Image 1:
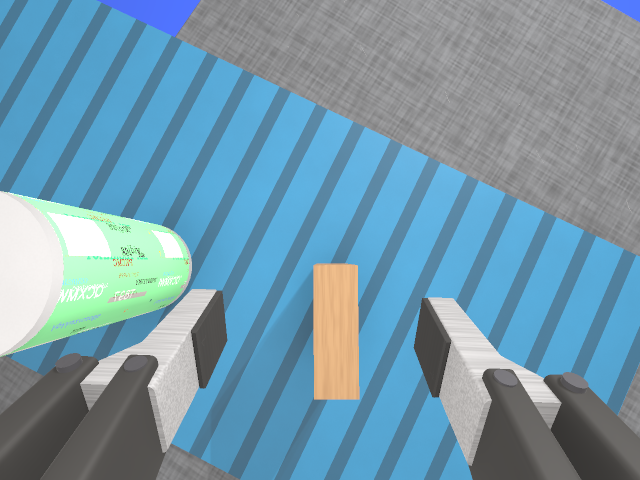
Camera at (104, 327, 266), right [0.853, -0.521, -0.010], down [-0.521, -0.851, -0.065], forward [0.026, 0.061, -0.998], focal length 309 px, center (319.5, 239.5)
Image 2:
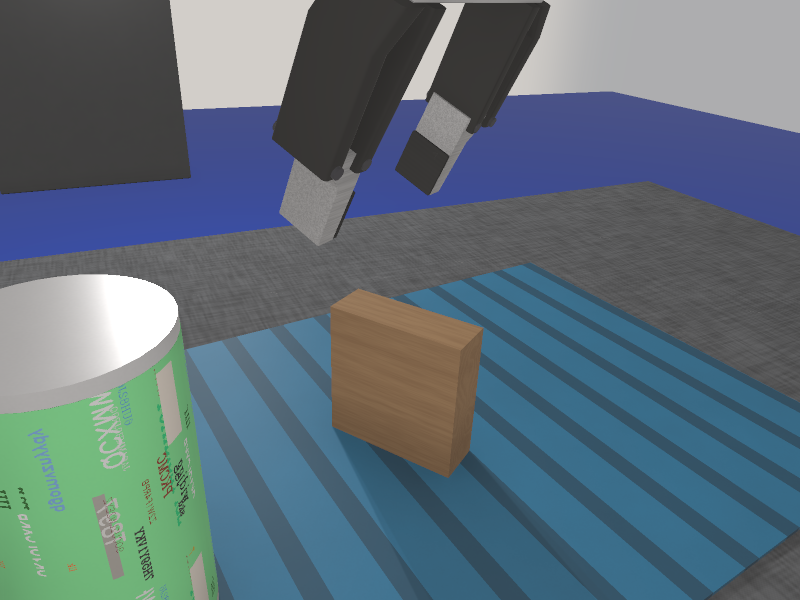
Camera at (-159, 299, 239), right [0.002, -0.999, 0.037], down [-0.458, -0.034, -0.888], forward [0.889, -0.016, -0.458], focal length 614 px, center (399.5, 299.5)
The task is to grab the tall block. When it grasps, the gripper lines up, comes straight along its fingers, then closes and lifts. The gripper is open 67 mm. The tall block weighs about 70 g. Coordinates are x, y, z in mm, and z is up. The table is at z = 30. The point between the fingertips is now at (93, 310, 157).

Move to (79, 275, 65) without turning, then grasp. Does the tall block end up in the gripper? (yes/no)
yes

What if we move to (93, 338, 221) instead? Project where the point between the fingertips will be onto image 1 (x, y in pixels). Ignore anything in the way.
(217, 235)

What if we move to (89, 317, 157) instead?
(300, 307)

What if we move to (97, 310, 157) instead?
(329, 314)

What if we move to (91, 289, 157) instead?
(348, 376)

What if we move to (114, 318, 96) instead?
(346, 264)

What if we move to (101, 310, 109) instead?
(334, 293)

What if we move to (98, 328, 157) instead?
(305, 267)

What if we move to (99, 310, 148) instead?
(334, 306)
